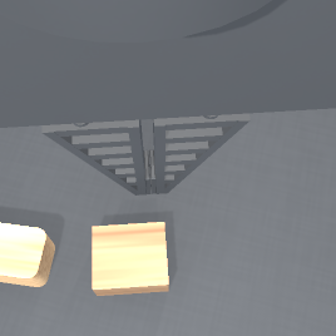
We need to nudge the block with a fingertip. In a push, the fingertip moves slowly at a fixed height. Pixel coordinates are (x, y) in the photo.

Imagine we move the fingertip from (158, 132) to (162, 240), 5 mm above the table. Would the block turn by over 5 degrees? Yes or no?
Yes

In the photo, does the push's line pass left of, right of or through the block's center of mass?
Right of it

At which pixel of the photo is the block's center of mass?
(130, 259)

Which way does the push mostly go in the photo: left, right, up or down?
down
